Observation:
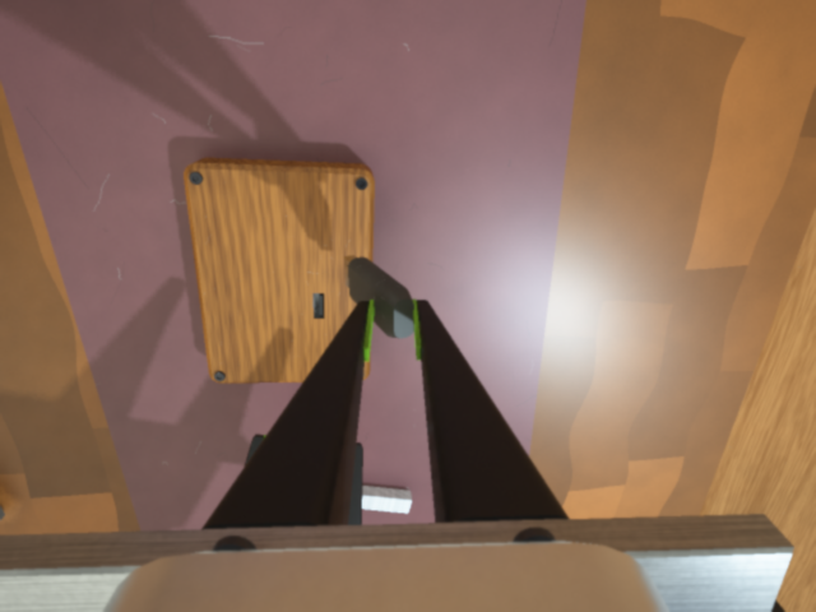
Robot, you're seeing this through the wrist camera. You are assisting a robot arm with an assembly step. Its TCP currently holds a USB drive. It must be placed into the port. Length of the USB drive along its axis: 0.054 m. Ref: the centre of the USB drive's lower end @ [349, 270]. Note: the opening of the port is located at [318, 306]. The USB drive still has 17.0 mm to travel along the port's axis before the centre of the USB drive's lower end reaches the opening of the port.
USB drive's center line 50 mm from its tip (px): [399, 314]
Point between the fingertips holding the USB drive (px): [393, 304]
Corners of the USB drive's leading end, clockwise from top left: [343, 256], [354, 254], [356, 283], [345, 285]
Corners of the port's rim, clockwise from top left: [312, 293], [324, 293], [324, 318], [313, 318]
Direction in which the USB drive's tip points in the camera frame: [-0.41, -0.34, 0.85]
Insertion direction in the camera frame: [-0.11, -0.41, 0.91]
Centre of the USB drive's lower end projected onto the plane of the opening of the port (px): [349, 256]
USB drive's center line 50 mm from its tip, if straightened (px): [349, 325]
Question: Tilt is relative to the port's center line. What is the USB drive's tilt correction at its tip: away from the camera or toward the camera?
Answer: The tip needs 5° toward the camera.
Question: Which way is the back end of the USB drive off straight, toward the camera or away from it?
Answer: Toward the camera, by 5°.
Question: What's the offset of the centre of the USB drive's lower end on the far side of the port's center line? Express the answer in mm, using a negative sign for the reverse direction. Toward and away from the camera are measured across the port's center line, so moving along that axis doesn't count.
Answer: -24.4
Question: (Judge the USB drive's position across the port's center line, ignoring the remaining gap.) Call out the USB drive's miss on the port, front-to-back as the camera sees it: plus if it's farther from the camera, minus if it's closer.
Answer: -24.4 mm
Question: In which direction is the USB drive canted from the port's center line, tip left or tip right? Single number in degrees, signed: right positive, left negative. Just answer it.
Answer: -18
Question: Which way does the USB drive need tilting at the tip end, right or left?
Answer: Right
